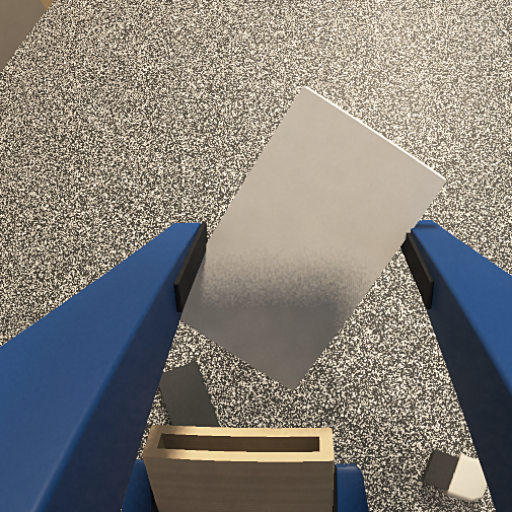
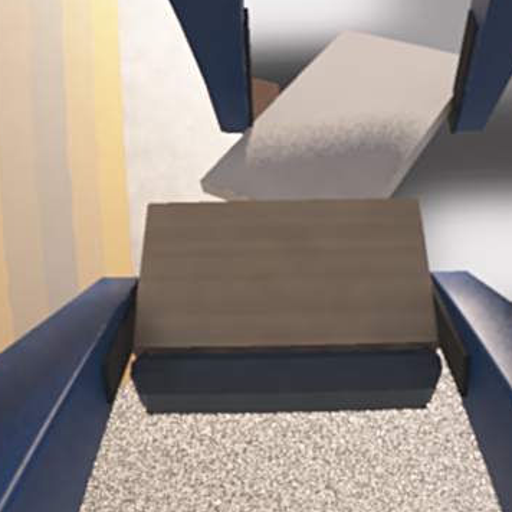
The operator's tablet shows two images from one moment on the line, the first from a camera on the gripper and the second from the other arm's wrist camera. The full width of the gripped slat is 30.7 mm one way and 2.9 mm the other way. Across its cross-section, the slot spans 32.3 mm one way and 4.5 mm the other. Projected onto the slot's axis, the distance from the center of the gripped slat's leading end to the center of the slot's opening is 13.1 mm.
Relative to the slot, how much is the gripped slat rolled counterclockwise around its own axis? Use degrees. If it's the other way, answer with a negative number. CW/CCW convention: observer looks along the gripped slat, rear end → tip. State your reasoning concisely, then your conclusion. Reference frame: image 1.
Across its tip, its midline runs from (169, 309) to (293, 388)
Matched to the slot, that would run from (165, 314) to (294, 381)
So it's rolled about 10° clockwise
=> -10
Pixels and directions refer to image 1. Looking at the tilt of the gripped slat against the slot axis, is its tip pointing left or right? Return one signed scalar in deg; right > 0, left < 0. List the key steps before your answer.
Tip at (231, 349)
50 mm back along its center line: (367, 145)
If it were straight, that would be at (214, 104)
The difference has a component of 151.8 px right
At about 5.63 px/mm, that's 151.8 / 5.63 = 27.0 mm
Its rear end leans asin(27.0 / 50) = 33° that way, so its tip points left
=> -33
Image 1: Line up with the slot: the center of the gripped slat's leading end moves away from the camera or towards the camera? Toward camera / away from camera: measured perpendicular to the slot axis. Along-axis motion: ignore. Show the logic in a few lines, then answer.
Image 1: tip at (231, 349), slot at (238, 443)
Image 2: tip at (272, 212), slot at (283, 221)
Let g be the gap along the axis, d the offset away from image 1's camera, and s the offset to the right in image 1
s ≈ 0.6 mm
In image 1 it looks 19.6 mm out along the axis: 0.72 g + 0.69 d = 19.6
In image 2 it looks 1.6 mm out along the axis: 0.8 g - 0.6 d - 0.1 s = 1.6
Solving: g = 13.1 mm, d = 14.7 mm
=> towards
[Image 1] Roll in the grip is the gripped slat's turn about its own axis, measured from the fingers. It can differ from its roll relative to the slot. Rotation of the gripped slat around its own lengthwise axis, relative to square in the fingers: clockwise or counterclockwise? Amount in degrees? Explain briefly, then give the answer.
Across its tip, its midline runs from (169, 309) to (293, 388)
Square in the fingers, that would run from (166, 313) to (294, 382)
So it's rolled about 9° clockwise
=> 9° clockwise
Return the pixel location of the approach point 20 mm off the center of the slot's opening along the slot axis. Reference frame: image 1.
(229, 363)
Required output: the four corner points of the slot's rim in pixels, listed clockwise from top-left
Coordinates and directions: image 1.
(161, 433), (319, 436), (320, 451), (156, 448)
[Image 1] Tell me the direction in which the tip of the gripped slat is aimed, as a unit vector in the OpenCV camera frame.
[-0.54, 0.81, 0.24]
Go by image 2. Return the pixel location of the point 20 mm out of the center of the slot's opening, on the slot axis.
(282, 120)
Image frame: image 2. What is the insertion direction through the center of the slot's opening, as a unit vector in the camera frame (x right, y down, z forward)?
[0.03, 0.83, -0.56]
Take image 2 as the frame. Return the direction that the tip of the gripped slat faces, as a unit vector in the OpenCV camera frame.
[-0.52, 0.68, -0.52]
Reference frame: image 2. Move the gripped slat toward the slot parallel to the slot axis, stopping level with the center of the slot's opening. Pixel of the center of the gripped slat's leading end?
(273, 278)
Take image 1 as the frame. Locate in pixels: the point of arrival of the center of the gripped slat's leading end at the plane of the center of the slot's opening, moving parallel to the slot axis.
(236, 398)
